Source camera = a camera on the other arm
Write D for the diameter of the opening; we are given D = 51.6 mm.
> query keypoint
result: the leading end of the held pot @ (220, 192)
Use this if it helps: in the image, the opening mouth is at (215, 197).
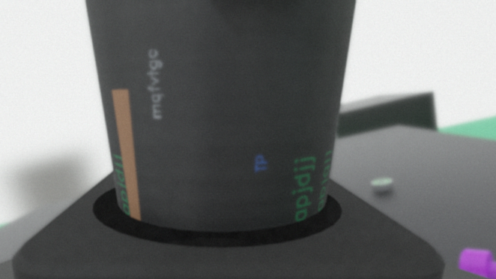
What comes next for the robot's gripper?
It's lined up and straight, so guide it straight in.
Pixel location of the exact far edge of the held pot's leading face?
(220, 170)
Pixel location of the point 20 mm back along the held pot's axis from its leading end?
(219, 96)
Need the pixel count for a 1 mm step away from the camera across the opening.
1.3
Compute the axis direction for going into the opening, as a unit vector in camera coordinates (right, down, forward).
[0.00, 0.96, 0.26]
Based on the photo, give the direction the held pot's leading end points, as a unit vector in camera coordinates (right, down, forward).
[0.02, 0.96, 0.28]
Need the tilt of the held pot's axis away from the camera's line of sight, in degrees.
73.6
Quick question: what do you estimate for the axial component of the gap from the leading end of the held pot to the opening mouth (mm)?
1.5
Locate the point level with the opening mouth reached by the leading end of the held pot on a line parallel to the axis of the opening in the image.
(220, 199)
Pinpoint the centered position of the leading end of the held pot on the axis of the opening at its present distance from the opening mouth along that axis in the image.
(215, 191)
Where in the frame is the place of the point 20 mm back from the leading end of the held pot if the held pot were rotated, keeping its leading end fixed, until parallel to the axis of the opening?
(221, 96)
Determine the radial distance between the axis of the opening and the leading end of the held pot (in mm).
1.3
